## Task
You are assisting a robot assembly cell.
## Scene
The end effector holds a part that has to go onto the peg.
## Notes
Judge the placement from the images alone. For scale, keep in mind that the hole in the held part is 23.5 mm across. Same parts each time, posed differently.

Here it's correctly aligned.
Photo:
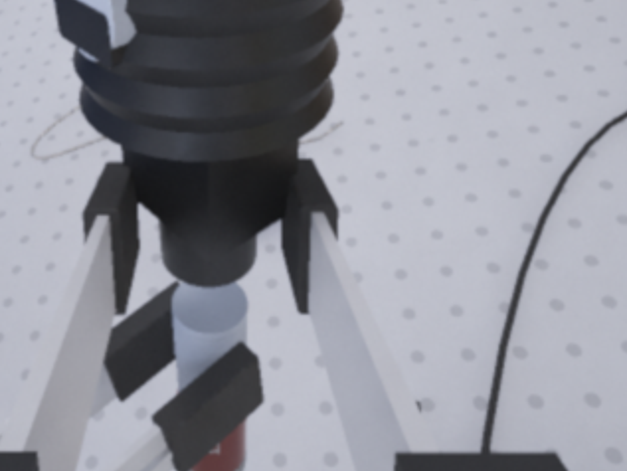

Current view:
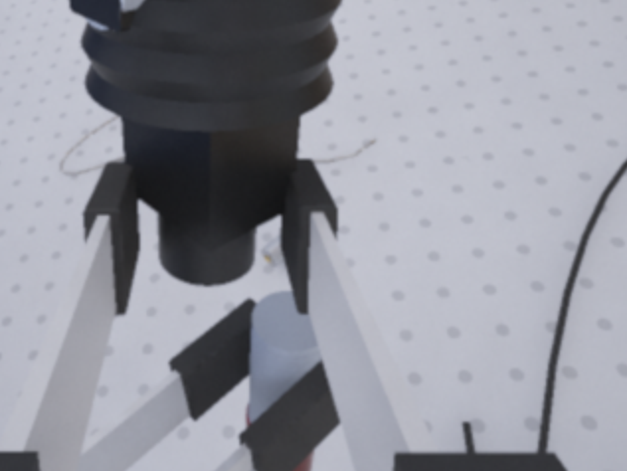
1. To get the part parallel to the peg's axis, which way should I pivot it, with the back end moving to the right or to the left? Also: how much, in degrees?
Left, 1 degree
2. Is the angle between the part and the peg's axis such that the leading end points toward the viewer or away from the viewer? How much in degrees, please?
Toward, 5 degrees
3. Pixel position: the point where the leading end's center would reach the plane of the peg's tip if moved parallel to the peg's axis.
(207, 316)
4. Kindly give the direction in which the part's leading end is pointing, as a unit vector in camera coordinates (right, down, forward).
[0.01, 0.88, 0.48]
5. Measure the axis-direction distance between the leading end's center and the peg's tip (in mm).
24.7 mm

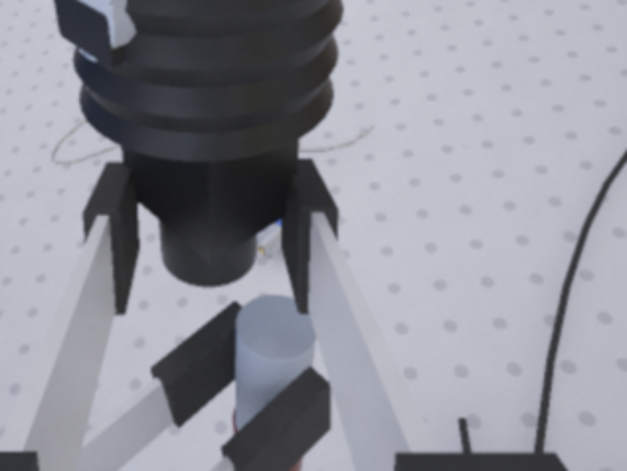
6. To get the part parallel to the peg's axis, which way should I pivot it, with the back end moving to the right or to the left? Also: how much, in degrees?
0 degrees
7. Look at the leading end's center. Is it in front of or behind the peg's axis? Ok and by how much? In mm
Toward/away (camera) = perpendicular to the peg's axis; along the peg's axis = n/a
Behind, 8.3 mm
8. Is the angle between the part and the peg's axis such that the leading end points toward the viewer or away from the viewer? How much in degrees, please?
0 degrees
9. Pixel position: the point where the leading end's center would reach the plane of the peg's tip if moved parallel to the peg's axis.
(209, 298)
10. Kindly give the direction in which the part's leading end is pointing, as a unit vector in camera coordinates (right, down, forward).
[0.04, 0.81, 0.58]
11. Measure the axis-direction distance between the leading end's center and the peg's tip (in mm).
19.2 mm

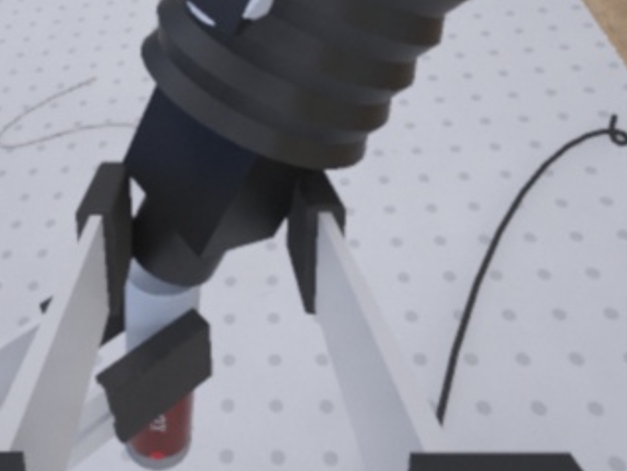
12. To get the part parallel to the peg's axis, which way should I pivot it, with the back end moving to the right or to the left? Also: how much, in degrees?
Left, 20 degrees
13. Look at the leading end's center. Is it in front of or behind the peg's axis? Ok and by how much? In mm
In front, 4.7 mm
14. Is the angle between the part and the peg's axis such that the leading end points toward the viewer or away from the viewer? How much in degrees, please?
Toward, 2 degrees
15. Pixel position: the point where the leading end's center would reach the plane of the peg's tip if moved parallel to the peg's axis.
(169, 279)
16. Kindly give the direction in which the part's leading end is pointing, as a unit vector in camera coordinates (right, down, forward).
[-0.38, 0.79, 0.49]
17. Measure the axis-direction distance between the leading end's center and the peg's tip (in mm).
10.9 mm

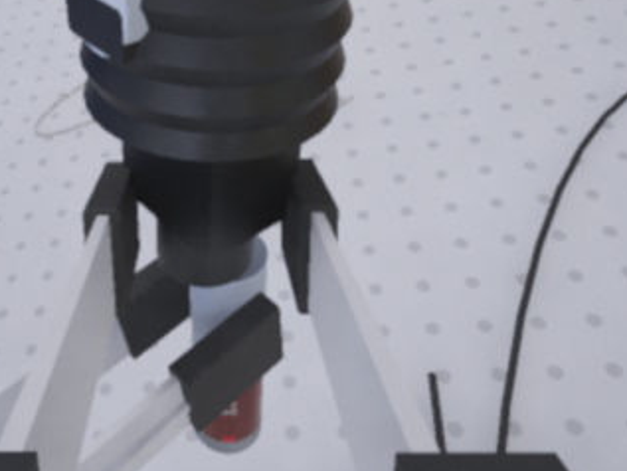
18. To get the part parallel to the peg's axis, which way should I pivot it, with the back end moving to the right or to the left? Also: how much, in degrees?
Left, 3 degrees
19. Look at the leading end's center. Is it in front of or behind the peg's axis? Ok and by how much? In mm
In front, 3.1 mm
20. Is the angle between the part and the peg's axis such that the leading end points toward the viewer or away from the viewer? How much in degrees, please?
0 degrees
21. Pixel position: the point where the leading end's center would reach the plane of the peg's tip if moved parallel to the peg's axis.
(204, 260)
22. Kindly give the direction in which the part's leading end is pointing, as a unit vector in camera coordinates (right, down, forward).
[0.00, 0.81, 0.58]
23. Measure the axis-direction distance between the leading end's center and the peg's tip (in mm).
3.2 mm

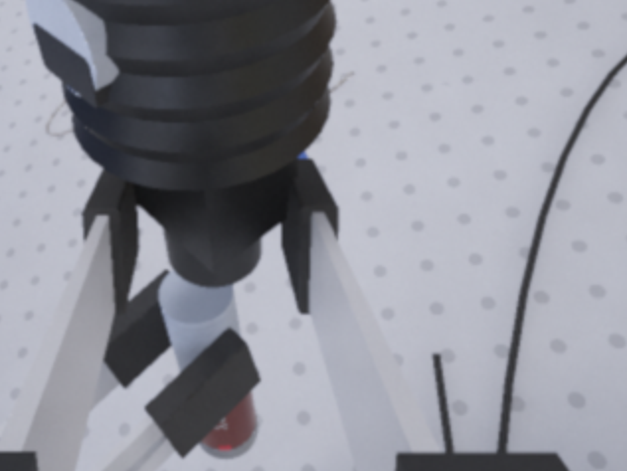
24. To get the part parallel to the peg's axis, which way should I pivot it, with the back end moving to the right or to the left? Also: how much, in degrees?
Left, 3 degrees
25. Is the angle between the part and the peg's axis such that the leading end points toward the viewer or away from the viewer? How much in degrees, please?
Away, 2 degrees
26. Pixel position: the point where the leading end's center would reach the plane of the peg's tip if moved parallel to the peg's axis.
(221, 289)
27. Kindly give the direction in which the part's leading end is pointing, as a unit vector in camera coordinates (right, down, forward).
[0.10, 0.74, 0.66]
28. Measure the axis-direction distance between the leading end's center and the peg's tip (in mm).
18.3 mm

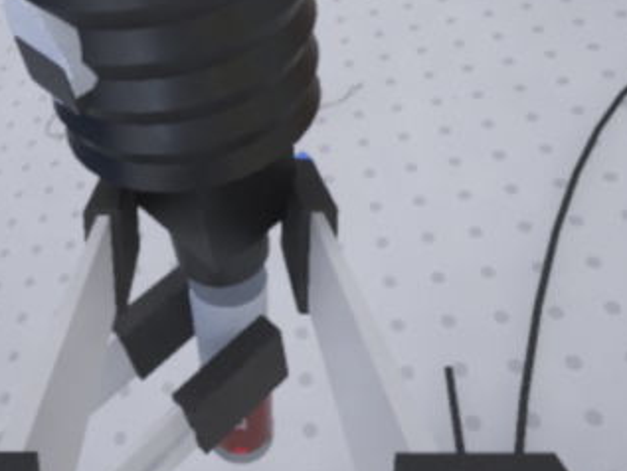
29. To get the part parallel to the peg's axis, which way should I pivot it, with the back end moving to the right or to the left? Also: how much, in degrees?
Right, 5 degrees
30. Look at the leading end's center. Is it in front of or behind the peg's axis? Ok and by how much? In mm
Behind, 2.6 mm
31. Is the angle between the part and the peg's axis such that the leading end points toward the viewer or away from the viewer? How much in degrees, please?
Away, 3 degrees
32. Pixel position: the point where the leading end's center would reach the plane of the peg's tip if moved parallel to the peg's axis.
(224, 268)
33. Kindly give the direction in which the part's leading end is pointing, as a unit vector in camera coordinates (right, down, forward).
[0.18, 0.74, 0.65]
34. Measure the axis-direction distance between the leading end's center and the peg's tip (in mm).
8.3 mm
